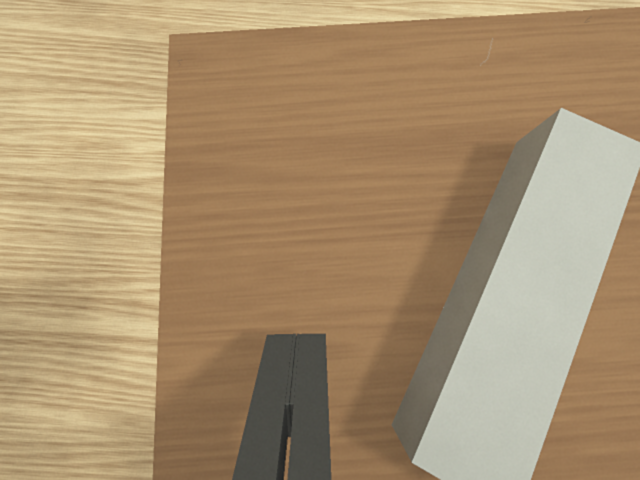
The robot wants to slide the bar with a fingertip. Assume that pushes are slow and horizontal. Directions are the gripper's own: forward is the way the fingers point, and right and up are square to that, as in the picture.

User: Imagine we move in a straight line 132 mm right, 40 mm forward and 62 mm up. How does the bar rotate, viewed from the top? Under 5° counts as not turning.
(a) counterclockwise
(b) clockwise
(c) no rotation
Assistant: b

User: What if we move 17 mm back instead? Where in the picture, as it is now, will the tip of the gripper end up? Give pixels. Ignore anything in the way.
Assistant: (294, 382)

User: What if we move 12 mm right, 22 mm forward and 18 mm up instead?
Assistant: (325, 281)
